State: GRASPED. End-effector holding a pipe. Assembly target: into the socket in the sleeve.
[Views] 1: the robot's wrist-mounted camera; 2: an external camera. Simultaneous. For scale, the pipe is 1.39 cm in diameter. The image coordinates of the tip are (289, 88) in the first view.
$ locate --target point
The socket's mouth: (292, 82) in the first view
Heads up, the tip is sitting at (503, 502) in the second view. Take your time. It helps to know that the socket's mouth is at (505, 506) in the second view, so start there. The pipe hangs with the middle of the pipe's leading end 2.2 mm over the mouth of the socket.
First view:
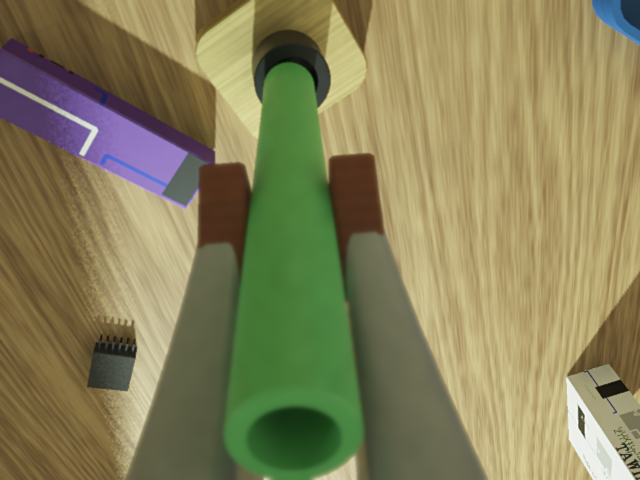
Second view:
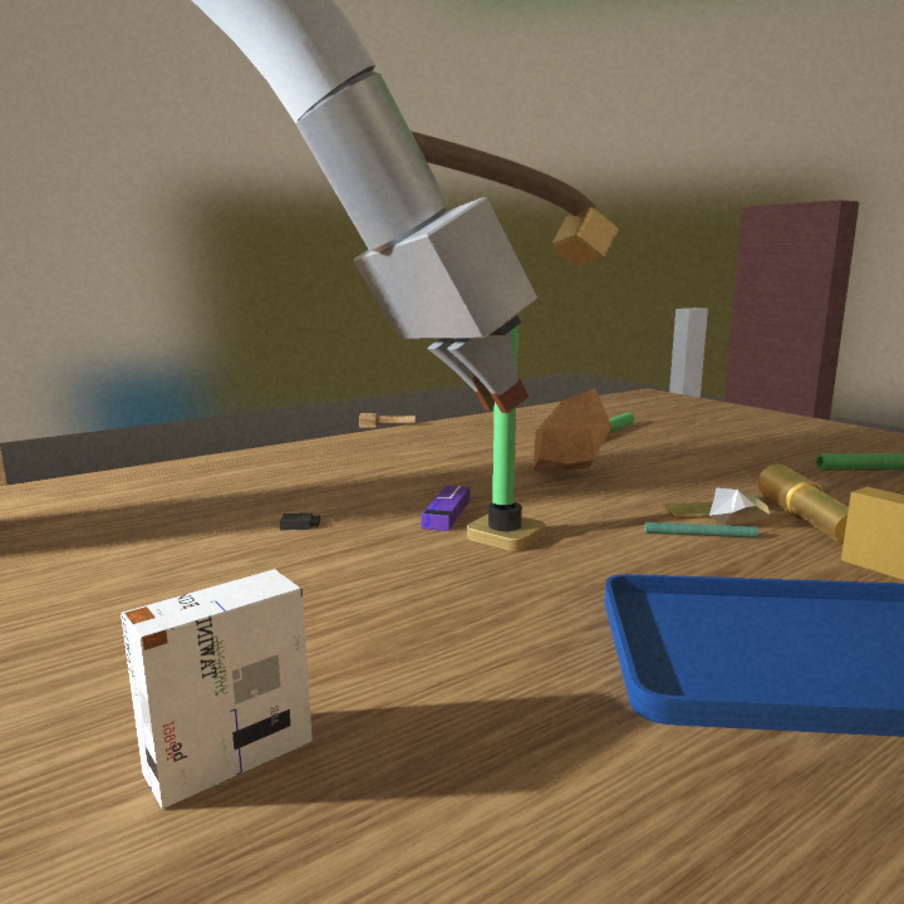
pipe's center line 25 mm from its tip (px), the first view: (289, 118)
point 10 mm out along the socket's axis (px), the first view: (297, 95)
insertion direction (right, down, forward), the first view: [-0.15, -0.56, 0.81]
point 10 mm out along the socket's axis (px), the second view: (505, 491)
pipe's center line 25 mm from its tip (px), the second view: (504, 464)
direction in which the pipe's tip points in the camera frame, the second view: [-0.01, 0.99, 0.15]
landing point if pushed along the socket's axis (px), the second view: (503, 505)
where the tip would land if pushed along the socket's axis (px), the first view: (288, 85)
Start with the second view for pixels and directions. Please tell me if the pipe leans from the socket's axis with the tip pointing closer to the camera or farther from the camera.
closer
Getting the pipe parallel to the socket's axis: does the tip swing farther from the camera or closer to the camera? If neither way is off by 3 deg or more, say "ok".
farther
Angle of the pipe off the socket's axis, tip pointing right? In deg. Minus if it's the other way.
0
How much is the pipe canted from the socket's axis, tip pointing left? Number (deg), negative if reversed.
0
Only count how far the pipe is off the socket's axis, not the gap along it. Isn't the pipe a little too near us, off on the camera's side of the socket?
No
